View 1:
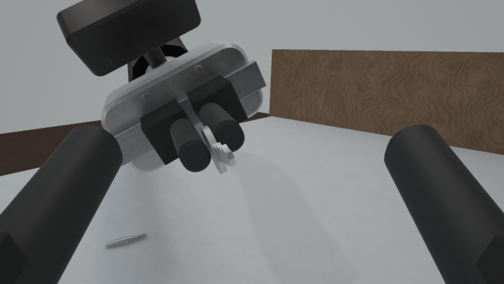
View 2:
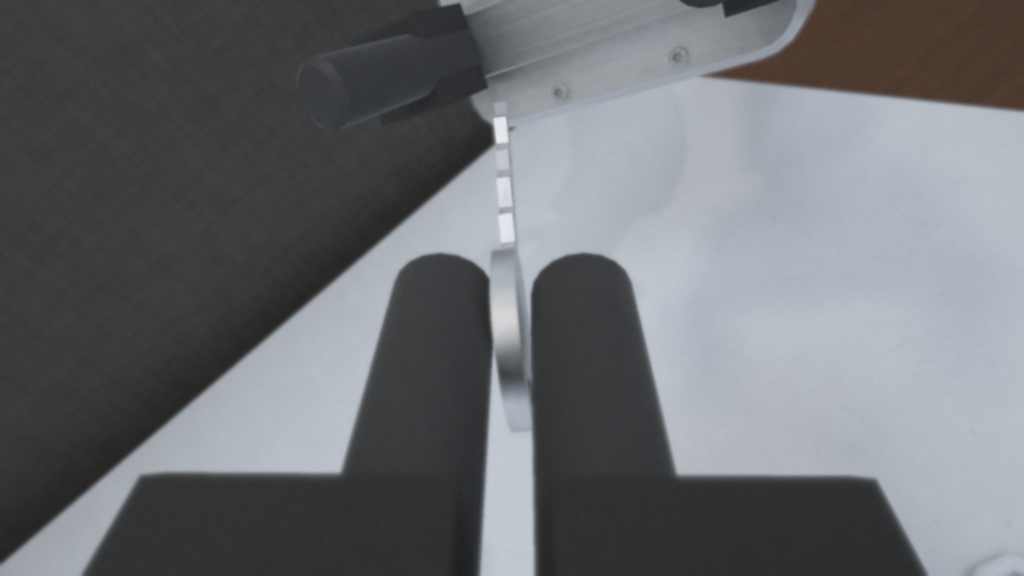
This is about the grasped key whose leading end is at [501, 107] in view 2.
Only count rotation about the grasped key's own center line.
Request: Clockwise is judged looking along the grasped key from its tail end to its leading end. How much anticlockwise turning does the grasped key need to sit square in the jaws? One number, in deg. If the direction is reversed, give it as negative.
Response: -6
